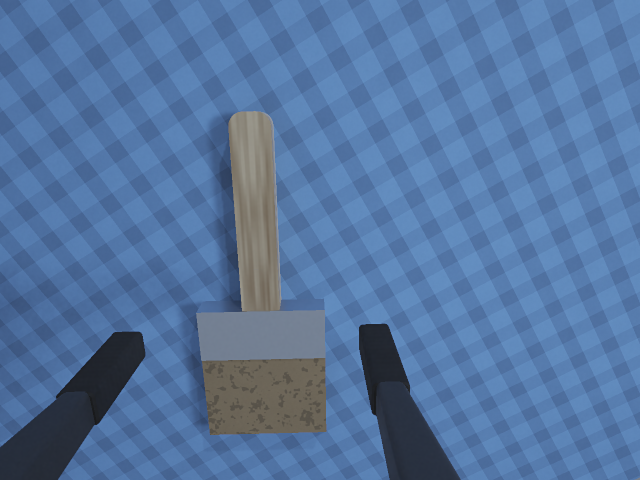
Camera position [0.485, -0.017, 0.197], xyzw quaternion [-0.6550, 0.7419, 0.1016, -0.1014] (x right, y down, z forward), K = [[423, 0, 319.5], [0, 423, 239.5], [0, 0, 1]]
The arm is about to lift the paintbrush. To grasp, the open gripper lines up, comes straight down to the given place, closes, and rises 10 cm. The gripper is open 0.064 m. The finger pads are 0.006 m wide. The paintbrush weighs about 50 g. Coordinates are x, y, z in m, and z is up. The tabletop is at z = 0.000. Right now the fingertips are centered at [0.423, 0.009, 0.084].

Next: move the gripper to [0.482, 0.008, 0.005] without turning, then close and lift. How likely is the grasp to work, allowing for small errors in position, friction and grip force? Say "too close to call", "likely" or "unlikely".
likely

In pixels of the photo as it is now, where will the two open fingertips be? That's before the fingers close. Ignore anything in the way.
[182, 131] and [328, 127]
